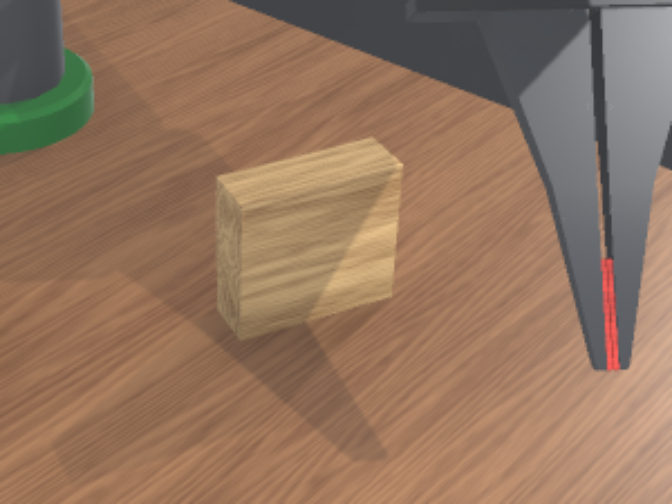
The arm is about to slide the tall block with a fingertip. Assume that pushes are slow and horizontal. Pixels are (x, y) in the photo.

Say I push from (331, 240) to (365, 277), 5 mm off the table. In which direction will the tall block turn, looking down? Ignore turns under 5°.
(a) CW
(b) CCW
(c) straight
a
